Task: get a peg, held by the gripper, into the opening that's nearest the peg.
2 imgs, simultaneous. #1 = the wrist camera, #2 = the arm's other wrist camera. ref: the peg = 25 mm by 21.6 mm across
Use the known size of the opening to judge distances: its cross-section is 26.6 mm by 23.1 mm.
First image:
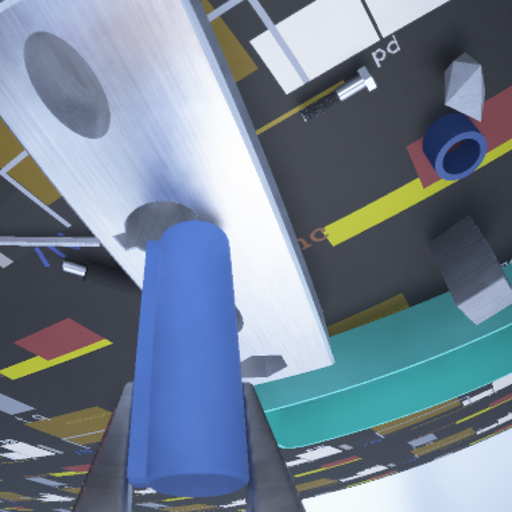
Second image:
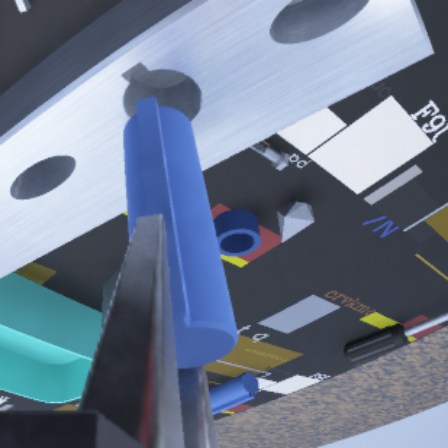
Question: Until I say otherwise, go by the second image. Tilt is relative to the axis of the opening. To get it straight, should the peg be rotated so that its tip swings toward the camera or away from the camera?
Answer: Toward the camera
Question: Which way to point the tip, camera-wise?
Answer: Toward the camera.
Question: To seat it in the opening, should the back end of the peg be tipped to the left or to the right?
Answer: left
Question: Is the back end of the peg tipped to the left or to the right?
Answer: right
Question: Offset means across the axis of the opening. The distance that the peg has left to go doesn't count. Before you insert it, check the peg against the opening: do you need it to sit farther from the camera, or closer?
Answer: Closer
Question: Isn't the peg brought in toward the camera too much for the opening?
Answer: No
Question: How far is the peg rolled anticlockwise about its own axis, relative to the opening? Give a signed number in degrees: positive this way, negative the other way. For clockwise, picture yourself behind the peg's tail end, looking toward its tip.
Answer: -23
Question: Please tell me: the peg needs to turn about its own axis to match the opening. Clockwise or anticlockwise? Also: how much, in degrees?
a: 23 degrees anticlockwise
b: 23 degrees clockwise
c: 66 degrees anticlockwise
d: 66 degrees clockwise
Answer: a
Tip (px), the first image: [194, 245]
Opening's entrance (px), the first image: [163, 229]
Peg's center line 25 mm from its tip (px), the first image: [195, 310]
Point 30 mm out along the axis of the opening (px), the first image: [163, 313]
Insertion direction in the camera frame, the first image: [-0.04, -0.67, 0.75]
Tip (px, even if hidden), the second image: [157, 132]
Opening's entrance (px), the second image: [162, 101]
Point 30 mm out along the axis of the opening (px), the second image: [165, 174]
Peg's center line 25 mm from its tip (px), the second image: [165, 189]
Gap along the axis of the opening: 2.9 mm
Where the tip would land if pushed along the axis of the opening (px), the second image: [157, 126]
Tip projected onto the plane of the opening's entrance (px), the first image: [193, 237]
